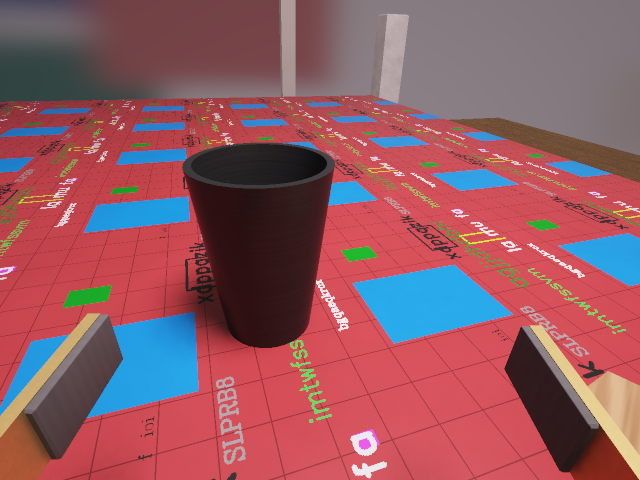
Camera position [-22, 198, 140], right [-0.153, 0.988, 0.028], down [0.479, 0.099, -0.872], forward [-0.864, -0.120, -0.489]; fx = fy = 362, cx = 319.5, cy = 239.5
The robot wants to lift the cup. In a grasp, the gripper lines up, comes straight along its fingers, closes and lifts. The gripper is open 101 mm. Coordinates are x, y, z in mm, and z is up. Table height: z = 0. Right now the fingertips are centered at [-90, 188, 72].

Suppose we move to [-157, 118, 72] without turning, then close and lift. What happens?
A finger hits the cup on the way in.

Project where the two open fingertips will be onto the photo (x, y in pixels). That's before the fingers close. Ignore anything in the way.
[67, 205] and [297, 212]

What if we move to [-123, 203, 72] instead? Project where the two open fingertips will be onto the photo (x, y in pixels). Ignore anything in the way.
[221, 270] and [526, 279]

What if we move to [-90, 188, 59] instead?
[128, 371] and [498, 380]

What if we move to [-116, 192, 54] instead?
[190, 323] and [485, 331]
